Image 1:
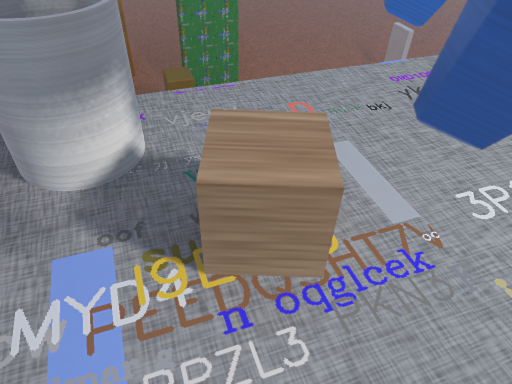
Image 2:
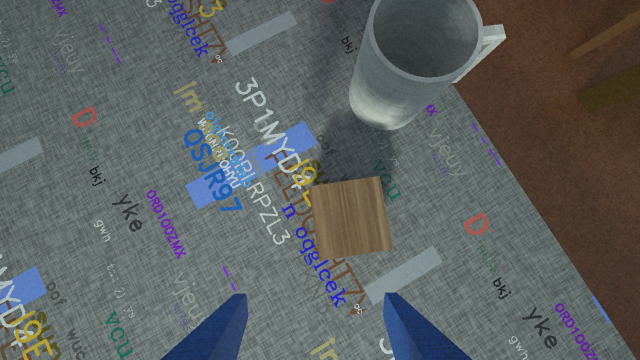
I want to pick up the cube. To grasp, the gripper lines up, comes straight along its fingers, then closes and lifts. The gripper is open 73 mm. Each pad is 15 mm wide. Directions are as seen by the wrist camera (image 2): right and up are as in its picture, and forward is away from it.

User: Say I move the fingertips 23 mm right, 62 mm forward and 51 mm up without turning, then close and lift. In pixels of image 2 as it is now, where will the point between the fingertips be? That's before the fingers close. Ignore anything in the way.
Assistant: [345, 199]

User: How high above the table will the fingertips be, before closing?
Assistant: 56 mm

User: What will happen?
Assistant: It's held firmly, and lifts cleanly.

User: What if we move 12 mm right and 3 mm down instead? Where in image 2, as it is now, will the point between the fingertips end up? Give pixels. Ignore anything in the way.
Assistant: [337, 310]
